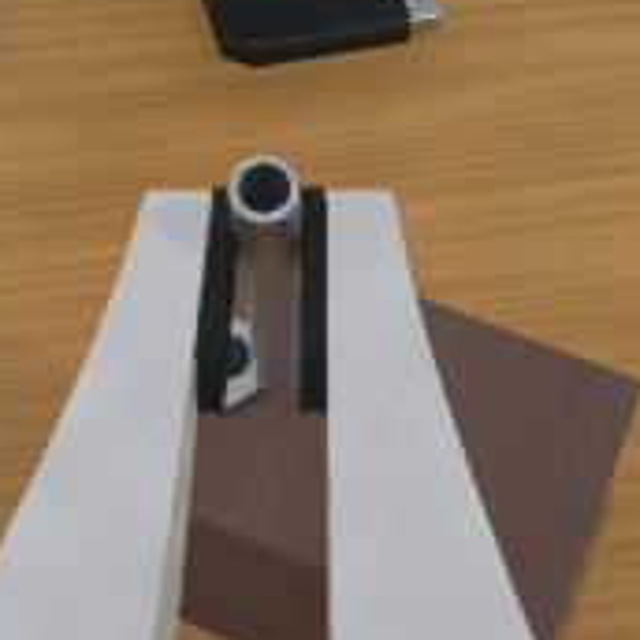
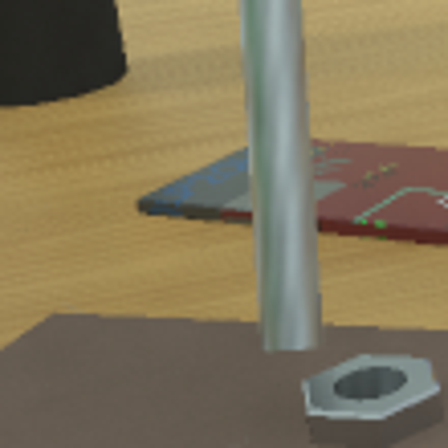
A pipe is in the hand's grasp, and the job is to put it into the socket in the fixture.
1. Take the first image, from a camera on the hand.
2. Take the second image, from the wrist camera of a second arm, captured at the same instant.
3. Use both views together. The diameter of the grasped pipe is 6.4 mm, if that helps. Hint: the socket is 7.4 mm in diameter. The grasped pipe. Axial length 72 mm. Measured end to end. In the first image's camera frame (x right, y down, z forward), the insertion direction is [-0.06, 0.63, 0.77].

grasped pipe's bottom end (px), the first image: (280, 371)
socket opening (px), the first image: (222, 355)
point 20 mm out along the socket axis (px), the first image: (225, 267)
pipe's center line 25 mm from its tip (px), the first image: (276, 322)
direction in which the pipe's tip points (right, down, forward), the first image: [0.00, 0.34, 0.94]
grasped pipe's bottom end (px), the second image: (292, 347)
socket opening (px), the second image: (370, 383)
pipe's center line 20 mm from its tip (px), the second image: (279, 152)
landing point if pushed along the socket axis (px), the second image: (296, 375)
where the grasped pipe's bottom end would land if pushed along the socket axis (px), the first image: (279, 384)
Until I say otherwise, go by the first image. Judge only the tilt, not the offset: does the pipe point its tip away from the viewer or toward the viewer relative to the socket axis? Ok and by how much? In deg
19.4 degrees away
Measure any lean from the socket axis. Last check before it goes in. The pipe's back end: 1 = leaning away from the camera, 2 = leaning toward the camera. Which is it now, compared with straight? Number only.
2
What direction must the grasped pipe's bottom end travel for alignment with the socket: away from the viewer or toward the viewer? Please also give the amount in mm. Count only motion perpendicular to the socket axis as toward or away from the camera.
4 mm away
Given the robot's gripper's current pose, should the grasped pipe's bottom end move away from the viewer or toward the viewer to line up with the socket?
away
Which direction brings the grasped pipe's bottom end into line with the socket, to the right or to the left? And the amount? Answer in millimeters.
8 mm left
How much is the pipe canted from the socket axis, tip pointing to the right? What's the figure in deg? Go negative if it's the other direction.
2.8
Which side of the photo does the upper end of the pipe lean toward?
The left.
